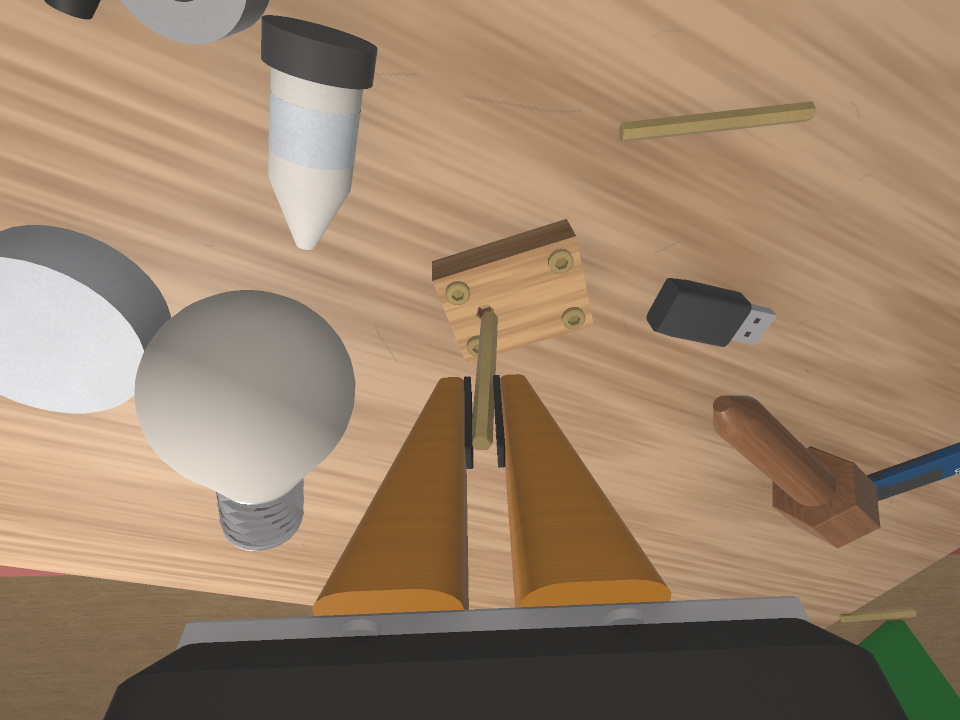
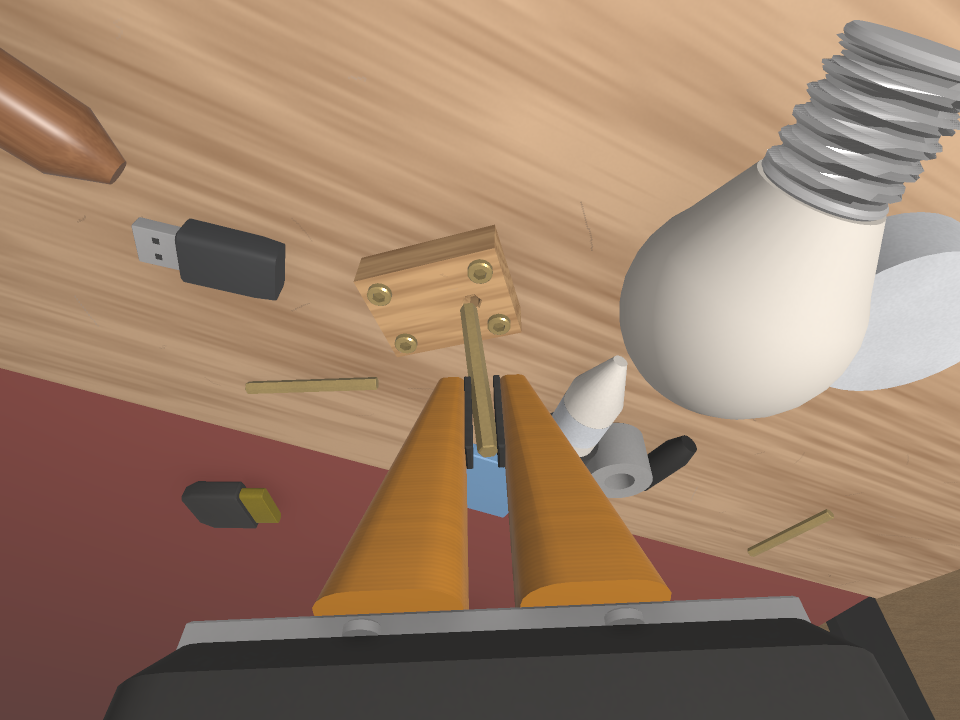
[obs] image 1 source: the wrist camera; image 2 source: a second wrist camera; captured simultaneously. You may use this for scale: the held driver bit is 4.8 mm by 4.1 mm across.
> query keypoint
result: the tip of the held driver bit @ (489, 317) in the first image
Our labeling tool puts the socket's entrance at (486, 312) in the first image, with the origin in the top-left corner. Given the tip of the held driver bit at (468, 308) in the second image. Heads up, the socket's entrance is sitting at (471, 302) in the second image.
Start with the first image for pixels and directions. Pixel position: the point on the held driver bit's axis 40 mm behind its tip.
(483, 415)
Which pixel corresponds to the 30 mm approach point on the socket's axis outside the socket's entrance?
(497, 379)
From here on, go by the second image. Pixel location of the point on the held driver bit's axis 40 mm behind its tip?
(484, 420)
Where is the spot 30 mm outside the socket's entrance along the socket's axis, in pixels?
(466, 380)
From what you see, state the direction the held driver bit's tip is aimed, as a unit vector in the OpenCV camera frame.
[-0.11, -0.70, 0.70]
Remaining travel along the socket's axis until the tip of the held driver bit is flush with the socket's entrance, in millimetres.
3 mm
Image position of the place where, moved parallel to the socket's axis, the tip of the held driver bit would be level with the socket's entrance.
(468, 302)
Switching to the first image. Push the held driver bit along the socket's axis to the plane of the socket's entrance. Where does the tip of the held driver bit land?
(488, 312)
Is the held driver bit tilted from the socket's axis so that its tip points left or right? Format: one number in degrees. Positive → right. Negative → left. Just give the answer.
7.6
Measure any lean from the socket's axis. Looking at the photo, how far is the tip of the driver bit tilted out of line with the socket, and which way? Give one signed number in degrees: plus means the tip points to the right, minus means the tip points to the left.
7.6°
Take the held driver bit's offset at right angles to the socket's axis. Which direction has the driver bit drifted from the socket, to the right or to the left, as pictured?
It has drifted to the right.
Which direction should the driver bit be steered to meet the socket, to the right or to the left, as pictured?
It should be steered to the left.
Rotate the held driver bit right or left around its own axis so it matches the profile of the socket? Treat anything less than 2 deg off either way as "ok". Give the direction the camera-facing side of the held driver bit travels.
left
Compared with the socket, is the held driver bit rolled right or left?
right
